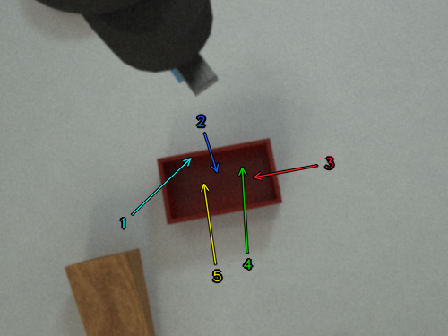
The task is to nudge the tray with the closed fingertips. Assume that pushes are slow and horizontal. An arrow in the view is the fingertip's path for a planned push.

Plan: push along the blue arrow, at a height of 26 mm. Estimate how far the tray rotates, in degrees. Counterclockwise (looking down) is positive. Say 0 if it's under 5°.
0
